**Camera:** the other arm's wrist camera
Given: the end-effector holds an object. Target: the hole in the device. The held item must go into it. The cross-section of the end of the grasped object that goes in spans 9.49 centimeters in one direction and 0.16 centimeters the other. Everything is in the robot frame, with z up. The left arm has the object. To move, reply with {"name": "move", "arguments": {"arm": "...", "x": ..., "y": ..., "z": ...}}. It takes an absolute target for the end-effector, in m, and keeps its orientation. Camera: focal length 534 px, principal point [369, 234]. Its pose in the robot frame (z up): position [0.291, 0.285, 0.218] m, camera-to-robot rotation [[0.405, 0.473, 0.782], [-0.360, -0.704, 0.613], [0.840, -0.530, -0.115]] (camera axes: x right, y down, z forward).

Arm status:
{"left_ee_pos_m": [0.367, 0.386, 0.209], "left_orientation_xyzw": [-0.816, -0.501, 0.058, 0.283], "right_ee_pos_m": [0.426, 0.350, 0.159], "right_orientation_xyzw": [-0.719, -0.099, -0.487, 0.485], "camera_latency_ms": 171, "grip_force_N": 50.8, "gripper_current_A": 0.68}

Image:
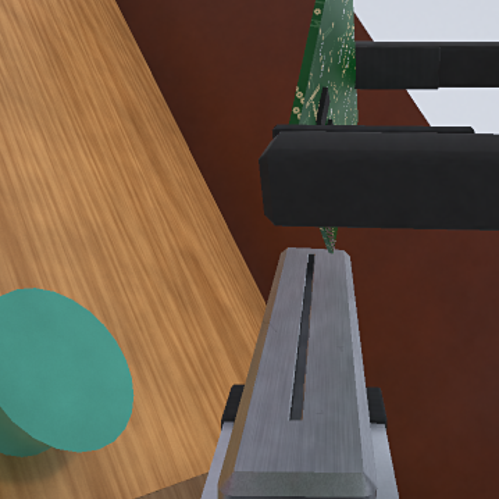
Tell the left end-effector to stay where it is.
{"name": "move", "arguments": {"arm": "left", "x": 0.367, "y": 0.386, "z": 0.209}}

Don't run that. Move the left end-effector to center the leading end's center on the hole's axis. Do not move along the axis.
{"name": "move", "arguments": {"arm": "left", "x": 0.369, "y": 0.390, "z": 0.207}}
